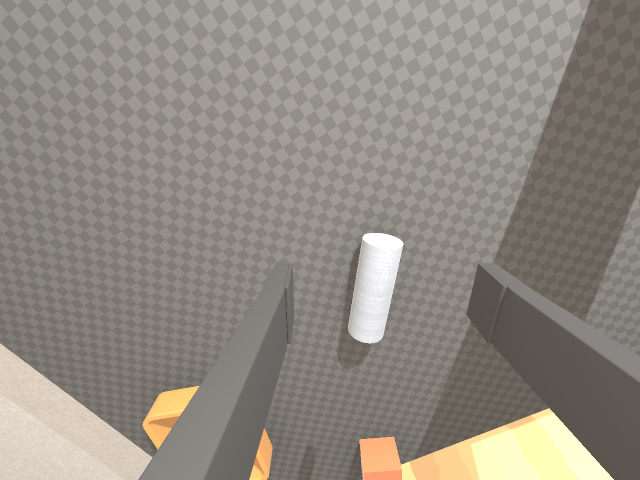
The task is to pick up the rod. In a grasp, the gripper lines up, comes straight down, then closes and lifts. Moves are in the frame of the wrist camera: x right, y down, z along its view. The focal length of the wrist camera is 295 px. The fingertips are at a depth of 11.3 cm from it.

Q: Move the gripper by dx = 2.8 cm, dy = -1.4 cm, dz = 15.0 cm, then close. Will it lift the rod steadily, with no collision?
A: Yes
